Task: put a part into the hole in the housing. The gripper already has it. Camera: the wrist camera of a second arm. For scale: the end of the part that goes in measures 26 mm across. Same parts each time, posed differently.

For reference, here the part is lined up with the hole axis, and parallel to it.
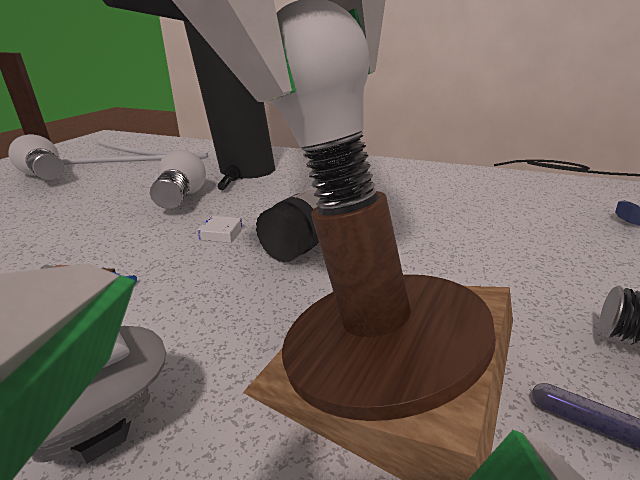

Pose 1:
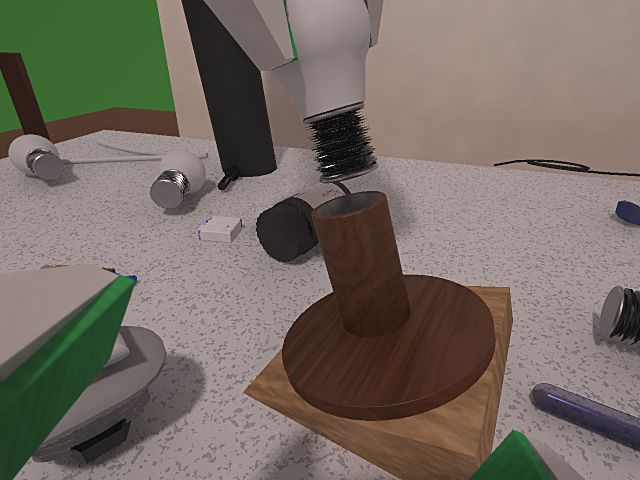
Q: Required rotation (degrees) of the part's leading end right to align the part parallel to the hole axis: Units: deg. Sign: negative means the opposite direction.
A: -0.5

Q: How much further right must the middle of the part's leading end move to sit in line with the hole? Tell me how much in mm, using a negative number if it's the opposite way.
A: -3.4

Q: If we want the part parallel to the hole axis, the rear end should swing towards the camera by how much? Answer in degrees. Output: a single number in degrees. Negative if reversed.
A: 2.8

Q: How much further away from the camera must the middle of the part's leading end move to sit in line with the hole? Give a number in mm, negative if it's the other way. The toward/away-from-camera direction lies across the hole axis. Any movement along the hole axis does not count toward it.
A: -1.0
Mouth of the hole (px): [347, 203]
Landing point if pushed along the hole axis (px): [355, 201]
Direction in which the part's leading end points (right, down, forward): [0.27, 0.92, 0.29]

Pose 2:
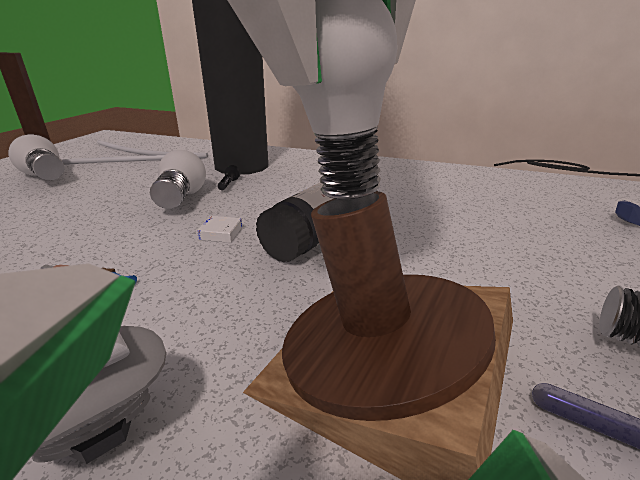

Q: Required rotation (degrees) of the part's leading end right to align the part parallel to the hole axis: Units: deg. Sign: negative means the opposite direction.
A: 8.1

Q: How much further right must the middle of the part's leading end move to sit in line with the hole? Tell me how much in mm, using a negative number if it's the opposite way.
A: -2.7

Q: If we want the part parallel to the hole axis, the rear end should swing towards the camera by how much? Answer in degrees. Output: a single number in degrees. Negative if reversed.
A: -7.4

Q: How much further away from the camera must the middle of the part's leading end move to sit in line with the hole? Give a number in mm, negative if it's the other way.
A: -4.5
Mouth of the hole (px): [347, 203]
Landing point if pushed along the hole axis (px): [353, 199]
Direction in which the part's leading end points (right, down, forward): [0.12, 0.88, 0.46]

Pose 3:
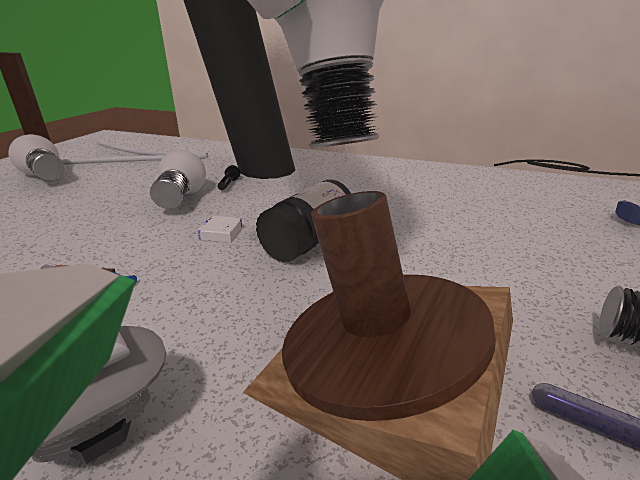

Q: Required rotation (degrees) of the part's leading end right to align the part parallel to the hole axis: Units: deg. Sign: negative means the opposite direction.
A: 7.1

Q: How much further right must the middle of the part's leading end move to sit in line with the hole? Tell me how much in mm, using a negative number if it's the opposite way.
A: -4.1

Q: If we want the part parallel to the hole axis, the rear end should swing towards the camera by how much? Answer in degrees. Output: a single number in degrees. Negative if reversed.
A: 5.3

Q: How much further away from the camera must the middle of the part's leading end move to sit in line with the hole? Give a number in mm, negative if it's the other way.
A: 15.7
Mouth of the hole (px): [347, 203]
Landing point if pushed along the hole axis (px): [360, 211]
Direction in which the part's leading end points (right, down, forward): [0.14, 0.96, 0.26]
